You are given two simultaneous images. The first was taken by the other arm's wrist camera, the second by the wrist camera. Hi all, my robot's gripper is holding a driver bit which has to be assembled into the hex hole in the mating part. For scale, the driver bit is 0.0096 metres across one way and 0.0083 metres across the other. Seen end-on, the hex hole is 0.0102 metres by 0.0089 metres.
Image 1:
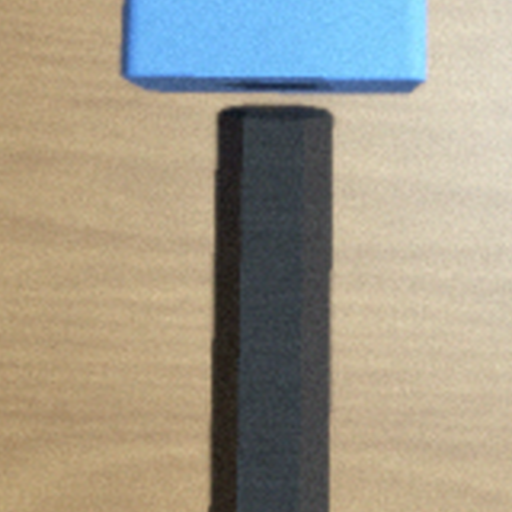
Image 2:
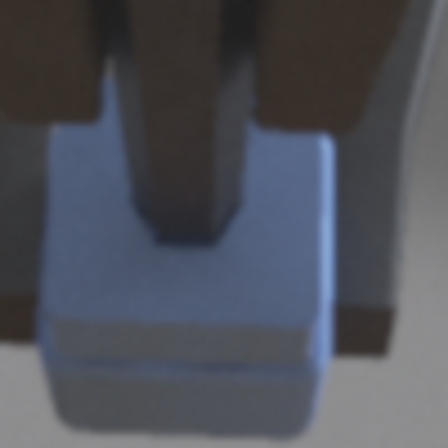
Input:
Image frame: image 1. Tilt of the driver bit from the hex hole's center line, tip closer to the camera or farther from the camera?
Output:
closer
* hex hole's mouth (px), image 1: [275, 86]
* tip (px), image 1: [275, 107]
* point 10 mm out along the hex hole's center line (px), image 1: [273, 211]
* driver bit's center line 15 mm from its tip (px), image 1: [272, 295]
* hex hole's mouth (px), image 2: [186, 198]
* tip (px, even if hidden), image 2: [186, 190]
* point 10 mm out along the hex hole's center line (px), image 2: [186, 157]
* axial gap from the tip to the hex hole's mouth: 1.7 mm
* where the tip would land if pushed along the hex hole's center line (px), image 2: [186, 196]
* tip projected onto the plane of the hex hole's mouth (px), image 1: [275, 85]
